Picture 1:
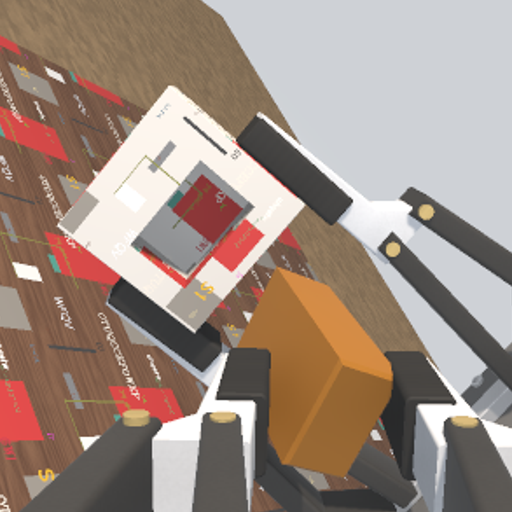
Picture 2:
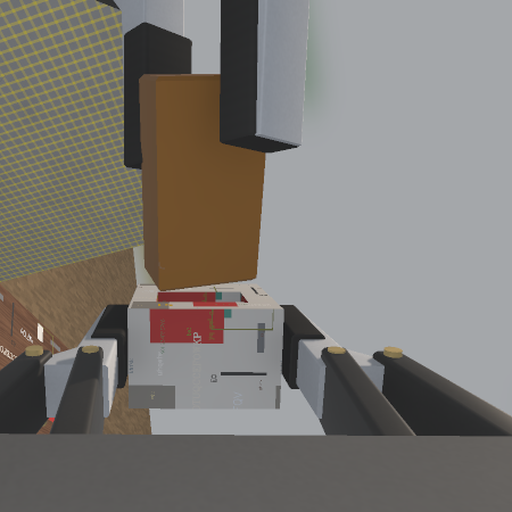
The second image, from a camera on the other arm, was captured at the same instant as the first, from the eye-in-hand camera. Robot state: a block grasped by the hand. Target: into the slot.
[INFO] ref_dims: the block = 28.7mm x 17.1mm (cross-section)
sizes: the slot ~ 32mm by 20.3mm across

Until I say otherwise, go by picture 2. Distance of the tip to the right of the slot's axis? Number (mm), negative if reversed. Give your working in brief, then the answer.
Tip at x=198, y=275, slot at x=200, y=296
Gap along the axis ≈ 12.9 mm
Pushed straight in, it lands at x=198, y=318
Its miss has a component of 1.9 px left
Scale that way ≈ 3.01 px/mm
Offset = 1.9 / 3.01 = 0.6 mm
Answer: -0.6

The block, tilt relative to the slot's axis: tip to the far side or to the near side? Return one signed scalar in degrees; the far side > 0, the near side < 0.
15

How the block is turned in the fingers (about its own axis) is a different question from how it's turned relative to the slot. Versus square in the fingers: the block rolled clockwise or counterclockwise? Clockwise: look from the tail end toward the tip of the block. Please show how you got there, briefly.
Across its tip, its midline runs from x=154, y=280 to x=241, y=270
Square in the fingers, that would run from x=164, y=288 to x=229, y=263
So it's rolled about 26° clockwise
Answer: Clockwise

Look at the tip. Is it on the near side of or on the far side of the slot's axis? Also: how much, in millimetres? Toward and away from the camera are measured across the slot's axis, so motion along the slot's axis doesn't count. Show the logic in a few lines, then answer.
Tip at x=198, y=275, slot at x=200, y=296
Gap along the axis ≈ 12.9 mm
Pushed straight in, it lands at x=198, y=318
Its miss has a component of 21.5 px to the near side
Scale that way ≈ 0.62 px/mm
Offset = 21.5 / 0.62 = 34.7 mm
Answer: Near side, 34.7 mm

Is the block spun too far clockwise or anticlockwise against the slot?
anticlockwise

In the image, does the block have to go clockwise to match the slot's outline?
Yes.

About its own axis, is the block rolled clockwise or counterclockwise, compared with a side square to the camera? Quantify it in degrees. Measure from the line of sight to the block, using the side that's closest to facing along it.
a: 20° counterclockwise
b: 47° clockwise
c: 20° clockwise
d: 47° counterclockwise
a

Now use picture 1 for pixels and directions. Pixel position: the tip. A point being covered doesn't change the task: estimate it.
x=279, y=318

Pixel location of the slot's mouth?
x=192, y=225

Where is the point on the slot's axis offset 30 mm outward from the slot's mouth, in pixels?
x=188, y=245

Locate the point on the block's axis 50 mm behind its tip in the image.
x=337, y=413

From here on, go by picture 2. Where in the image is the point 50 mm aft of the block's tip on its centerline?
x=202, y=92

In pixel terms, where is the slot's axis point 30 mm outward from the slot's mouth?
x=201, y=214

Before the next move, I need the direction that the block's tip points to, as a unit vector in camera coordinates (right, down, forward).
[0.01, 0.91, 0.42]

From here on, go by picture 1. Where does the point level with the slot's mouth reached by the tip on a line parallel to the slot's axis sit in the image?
x=276, y=306

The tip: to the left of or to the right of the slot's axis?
Right

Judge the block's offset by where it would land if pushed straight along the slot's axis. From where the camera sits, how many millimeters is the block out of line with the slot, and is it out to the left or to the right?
24.2 mm, to the right
